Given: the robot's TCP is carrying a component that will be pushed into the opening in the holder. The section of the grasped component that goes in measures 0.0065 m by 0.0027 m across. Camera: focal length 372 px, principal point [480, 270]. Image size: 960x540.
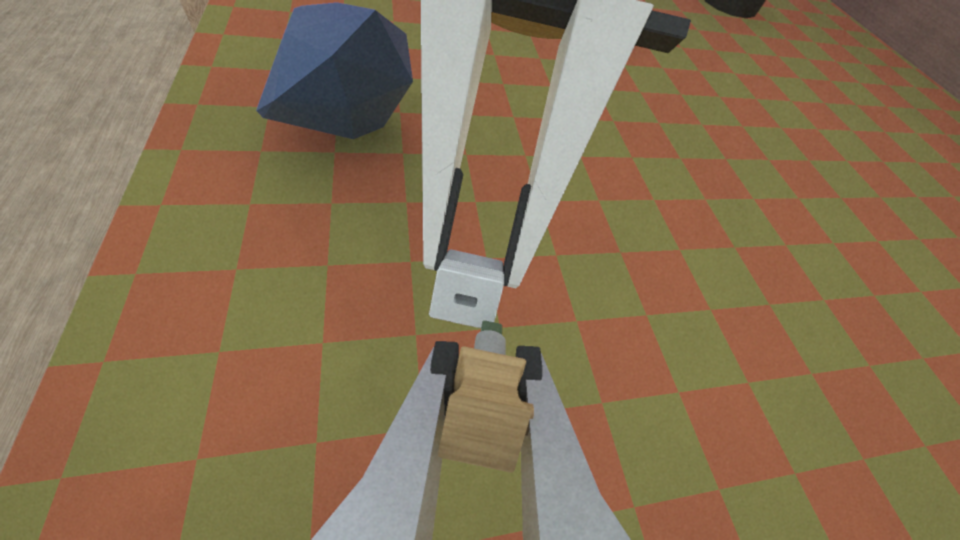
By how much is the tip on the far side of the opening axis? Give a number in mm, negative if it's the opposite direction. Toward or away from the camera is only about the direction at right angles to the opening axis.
+6.9

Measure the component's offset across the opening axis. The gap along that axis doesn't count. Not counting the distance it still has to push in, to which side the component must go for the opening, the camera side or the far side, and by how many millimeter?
To the camera side, 6.9 mm.
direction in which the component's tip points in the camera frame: [0.07, -0.30, 0.95]

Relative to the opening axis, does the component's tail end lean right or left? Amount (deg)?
left, 1°

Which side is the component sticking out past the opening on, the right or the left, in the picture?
right

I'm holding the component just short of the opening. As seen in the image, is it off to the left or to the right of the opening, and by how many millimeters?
To the right, 9.4 mm
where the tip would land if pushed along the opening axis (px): [491, 324]
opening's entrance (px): [465, 300]
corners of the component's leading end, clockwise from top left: [482, 319], [502, 323], [500, 331], [481, 327]
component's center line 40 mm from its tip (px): [485, 405]
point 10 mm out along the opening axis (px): [462, 313]
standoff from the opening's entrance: 0.9 mm
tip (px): [491, 325]

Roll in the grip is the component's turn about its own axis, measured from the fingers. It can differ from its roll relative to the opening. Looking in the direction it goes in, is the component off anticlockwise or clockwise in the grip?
clockwise
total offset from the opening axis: 11.7 mm
